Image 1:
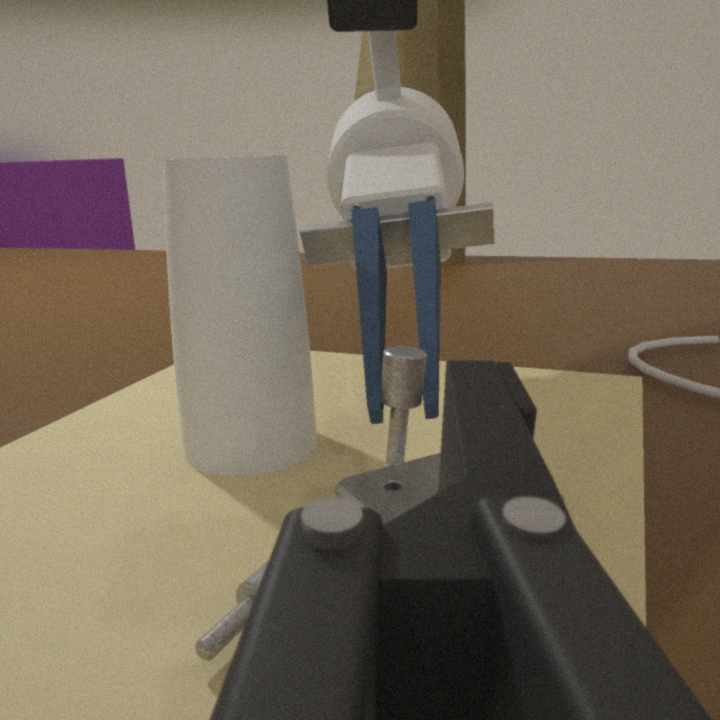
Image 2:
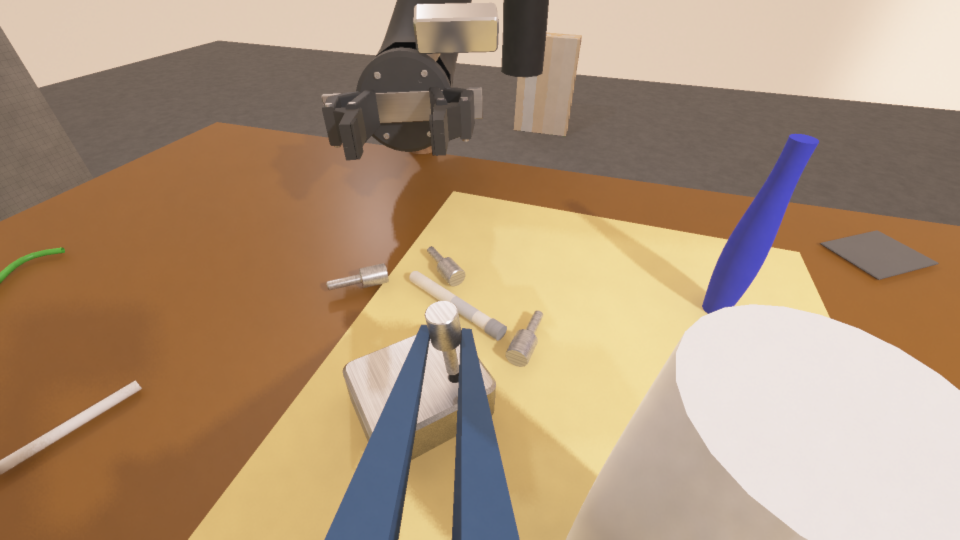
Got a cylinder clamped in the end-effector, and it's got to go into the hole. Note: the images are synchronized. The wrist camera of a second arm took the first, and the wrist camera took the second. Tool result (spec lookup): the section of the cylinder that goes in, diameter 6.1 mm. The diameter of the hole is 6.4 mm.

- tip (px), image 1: (394, 464)
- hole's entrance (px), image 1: (392, 485)
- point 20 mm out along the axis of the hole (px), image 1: (391, 429)
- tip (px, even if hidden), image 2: (453, 370)
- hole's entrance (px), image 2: (455, 376)
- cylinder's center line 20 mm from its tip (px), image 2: (447, 342)
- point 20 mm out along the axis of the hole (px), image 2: (454, 349)
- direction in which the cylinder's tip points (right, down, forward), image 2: [0.08, 0.76, 0.64]
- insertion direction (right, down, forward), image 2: [-0.02, 0.78, 0.63]
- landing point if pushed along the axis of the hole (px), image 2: (453, 379)
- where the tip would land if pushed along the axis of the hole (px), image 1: (395, 483)

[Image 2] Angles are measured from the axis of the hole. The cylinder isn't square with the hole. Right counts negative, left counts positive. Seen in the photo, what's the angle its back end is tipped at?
6°

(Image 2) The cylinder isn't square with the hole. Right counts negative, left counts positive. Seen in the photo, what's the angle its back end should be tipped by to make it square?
-6°

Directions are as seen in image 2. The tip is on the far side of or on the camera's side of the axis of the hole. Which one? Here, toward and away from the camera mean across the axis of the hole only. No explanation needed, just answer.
camera's side

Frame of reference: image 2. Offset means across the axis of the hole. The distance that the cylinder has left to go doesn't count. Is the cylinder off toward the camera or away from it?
toward

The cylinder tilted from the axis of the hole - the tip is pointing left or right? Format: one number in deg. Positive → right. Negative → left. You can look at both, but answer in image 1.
-6
